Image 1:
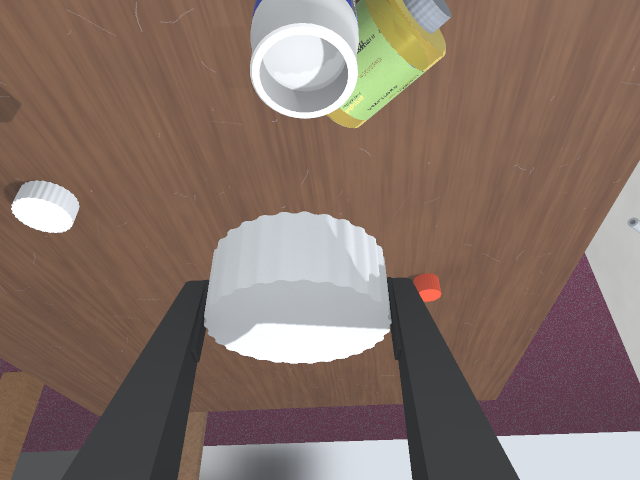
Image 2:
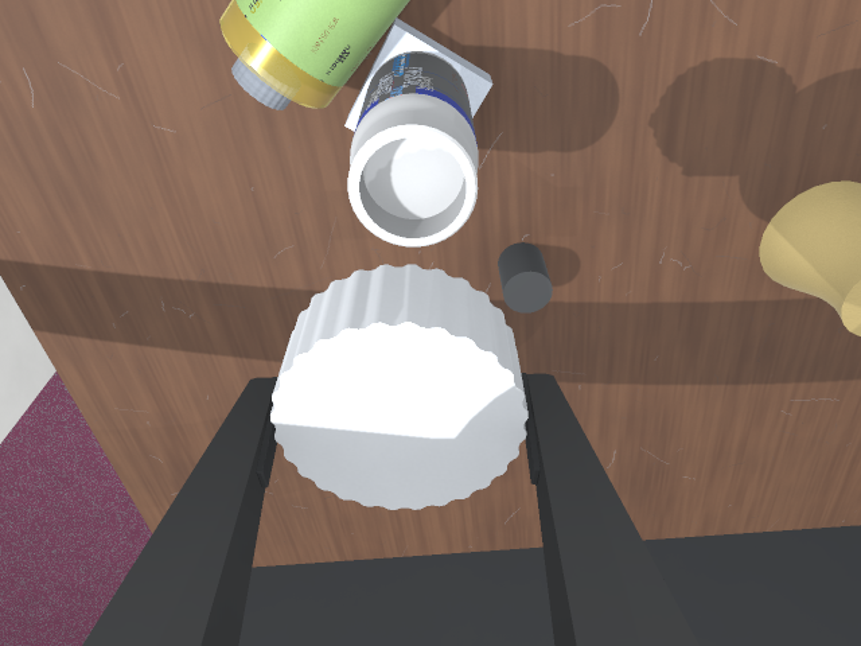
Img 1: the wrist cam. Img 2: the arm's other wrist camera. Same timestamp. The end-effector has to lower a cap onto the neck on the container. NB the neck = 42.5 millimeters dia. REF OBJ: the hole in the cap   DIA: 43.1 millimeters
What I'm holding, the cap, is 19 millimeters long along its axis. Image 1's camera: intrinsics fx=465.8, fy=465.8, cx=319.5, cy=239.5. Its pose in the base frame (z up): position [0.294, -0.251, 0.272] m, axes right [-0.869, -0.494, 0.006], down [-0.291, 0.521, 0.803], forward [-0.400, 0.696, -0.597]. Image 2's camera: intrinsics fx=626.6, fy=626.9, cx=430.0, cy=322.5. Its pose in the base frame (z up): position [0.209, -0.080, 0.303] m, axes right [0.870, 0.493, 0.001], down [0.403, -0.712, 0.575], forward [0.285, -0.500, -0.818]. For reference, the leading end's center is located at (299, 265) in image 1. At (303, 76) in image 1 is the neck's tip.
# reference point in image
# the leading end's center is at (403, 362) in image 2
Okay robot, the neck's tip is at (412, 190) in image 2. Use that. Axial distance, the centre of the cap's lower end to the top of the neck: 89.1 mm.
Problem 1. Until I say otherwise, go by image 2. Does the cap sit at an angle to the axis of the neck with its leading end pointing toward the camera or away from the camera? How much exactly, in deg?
Away, 0.1°

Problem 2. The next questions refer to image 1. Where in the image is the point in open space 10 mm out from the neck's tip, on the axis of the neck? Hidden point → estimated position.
(303, 92)

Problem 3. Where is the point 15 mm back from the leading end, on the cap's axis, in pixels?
(298, 314)

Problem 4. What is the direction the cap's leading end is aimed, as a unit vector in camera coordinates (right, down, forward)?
[-0.01, -0.80, 0.59]

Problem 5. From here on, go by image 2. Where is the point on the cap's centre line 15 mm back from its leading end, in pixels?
(400, 412)

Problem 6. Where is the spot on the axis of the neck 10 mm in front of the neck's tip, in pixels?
(412, 203)

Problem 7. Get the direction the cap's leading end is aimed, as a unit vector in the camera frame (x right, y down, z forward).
[0.00, -0.57, 0.82]

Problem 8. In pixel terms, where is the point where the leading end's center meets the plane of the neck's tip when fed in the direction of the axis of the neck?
(412, 190)

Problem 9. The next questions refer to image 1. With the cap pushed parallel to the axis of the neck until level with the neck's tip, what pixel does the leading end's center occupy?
(303, 76)
